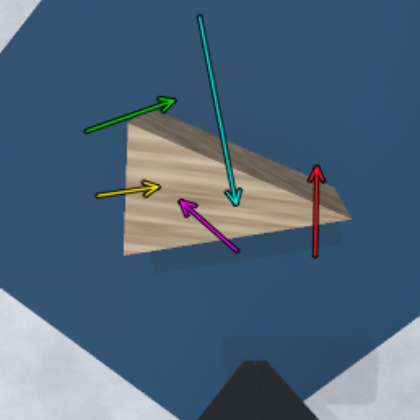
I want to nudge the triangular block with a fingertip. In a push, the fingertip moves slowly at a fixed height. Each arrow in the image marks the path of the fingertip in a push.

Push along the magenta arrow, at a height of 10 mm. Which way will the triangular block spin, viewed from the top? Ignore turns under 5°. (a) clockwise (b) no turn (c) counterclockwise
a
